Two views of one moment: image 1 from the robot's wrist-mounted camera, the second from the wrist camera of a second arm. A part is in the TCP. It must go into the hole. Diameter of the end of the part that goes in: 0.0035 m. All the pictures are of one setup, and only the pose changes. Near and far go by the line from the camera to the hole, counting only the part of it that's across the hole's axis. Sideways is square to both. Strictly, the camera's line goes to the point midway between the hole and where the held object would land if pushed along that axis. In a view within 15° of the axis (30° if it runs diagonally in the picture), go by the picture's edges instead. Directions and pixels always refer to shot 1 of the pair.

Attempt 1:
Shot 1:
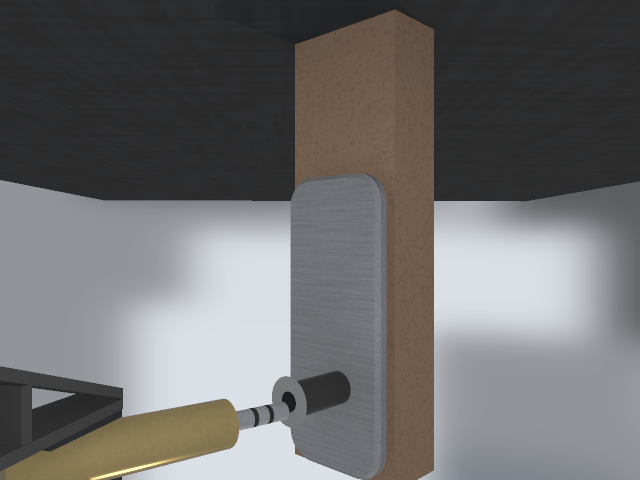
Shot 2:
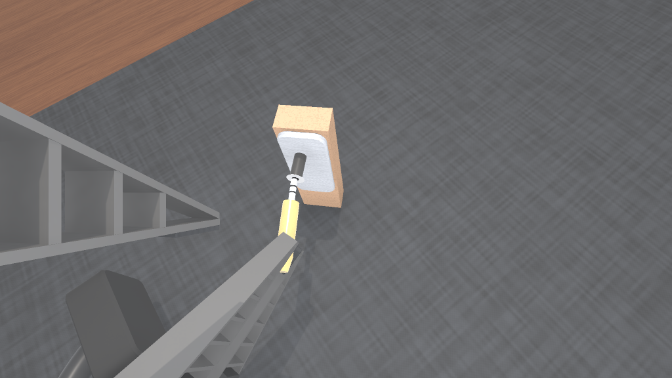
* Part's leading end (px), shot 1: (285, 410)

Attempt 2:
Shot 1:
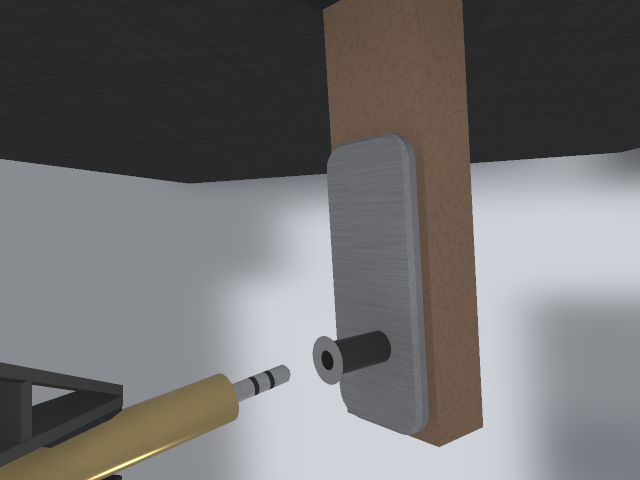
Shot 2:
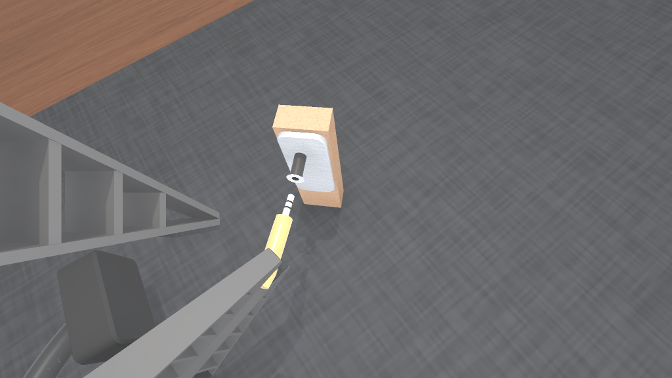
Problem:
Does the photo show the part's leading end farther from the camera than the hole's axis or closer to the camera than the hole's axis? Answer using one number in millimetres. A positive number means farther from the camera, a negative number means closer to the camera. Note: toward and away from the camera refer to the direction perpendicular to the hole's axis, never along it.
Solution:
0.1
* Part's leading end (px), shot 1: (286, 372)

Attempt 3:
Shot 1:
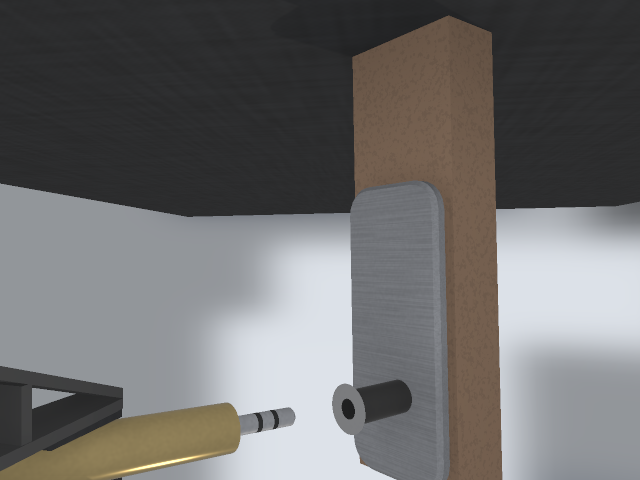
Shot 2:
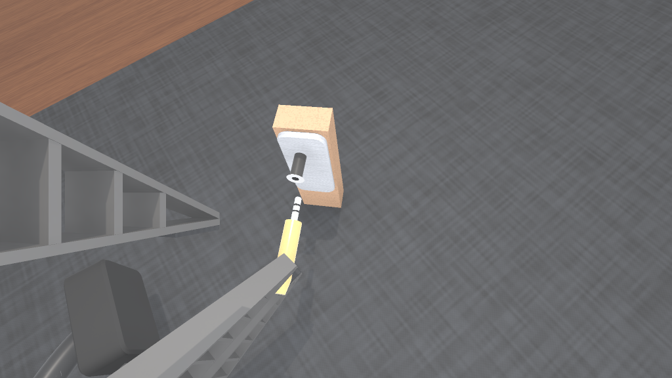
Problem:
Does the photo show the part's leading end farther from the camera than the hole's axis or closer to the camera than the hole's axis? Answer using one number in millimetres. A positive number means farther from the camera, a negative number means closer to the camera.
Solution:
3.9
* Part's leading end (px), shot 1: (291, 416)
